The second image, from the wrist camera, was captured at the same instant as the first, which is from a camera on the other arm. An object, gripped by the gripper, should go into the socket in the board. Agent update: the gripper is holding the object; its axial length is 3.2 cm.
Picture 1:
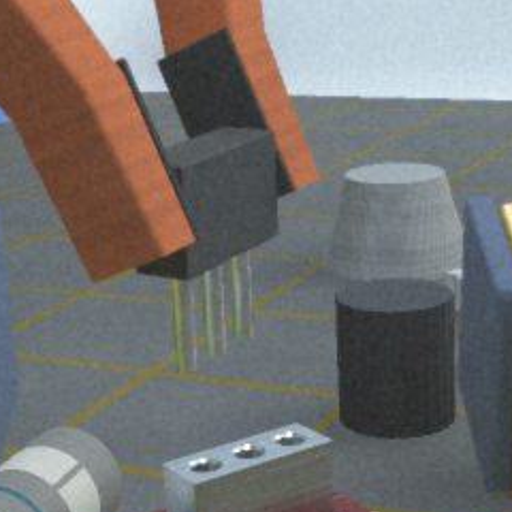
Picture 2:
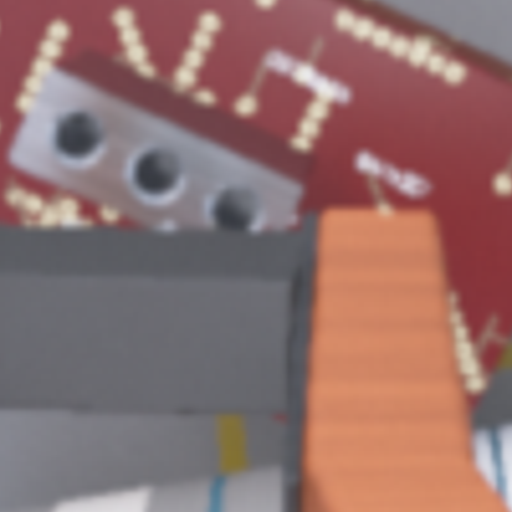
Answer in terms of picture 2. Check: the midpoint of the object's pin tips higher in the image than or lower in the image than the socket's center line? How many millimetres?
Lower, 2.4 mm

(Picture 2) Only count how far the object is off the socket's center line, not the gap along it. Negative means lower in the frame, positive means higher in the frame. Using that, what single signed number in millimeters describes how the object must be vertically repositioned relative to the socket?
+2.4 mm
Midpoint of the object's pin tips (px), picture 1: [215, 352]
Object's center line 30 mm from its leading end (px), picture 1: [204, 159]
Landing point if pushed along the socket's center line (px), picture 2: [198, 200]

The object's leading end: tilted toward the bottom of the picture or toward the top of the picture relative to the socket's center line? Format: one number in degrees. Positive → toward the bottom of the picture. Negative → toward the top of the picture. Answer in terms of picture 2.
1
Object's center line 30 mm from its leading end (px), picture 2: [104, 337]

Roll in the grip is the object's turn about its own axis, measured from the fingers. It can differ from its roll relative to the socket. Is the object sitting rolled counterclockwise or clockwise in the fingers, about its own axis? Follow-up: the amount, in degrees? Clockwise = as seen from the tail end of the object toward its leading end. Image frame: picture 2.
0 deg
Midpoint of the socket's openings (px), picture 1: [248, 451]
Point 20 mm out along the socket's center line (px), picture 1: [241, 329]
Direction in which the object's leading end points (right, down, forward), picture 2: [0.02, -0.19, 0.98]
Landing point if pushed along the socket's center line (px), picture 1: [221, 458]
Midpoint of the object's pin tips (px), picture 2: [168, 242]
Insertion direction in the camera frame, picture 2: [0.04, -0.21, 0.98]

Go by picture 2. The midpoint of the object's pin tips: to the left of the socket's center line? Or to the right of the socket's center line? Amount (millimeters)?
Right, 3.9 mm

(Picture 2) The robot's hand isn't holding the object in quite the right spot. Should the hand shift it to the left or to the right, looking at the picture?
It should shift it to the left.

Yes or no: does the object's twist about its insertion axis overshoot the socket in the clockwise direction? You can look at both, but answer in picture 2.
No
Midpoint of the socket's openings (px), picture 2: [155, 174]
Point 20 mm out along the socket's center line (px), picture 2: [113, 220]

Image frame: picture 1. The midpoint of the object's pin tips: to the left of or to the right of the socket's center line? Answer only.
Left

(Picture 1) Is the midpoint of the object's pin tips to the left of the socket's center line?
Yes
